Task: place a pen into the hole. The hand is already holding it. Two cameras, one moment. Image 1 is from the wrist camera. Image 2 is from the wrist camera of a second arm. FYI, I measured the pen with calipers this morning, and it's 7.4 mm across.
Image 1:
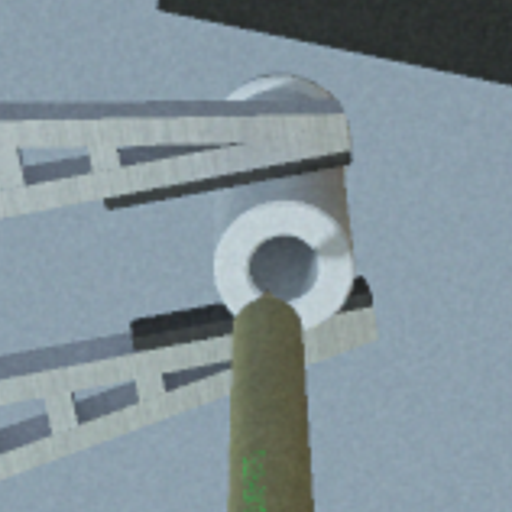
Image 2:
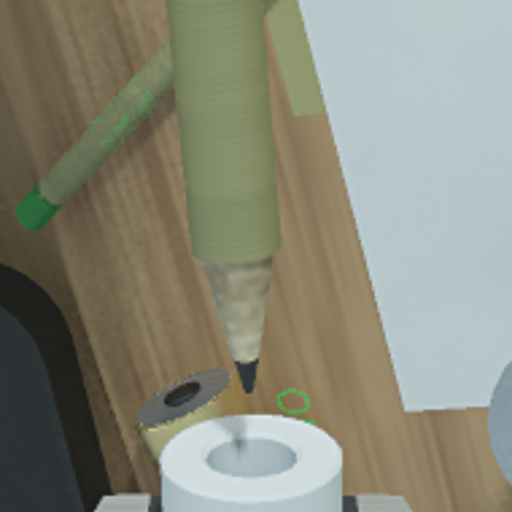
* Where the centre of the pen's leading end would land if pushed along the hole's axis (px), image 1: [266, 271]
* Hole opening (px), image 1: [284, 269]
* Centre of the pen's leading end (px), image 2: [249, 391]
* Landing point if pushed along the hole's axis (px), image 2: [250, 464]
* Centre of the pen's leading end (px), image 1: [267, 293]
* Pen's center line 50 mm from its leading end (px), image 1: [269, 458]
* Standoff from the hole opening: 7.0 mm
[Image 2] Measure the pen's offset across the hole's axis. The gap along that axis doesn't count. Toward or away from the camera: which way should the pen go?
Away from the camera
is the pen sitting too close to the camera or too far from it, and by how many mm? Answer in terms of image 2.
too close to the camera, 2.0 mm
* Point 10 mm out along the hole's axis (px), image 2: [250, 349]
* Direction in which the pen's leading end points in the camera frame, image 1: [0.00, -0.41, 0.91]
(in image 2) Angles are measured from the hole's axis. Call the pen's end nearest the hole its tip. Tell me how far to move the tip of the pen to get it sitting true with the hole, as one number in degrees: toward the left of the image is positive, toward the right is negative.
3.7°
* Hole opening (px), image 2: [251, 453]
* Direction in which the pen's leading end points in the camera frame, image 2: [0.08, 0.88, 0.47]
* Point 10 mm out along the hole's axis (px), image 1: [286, 301]
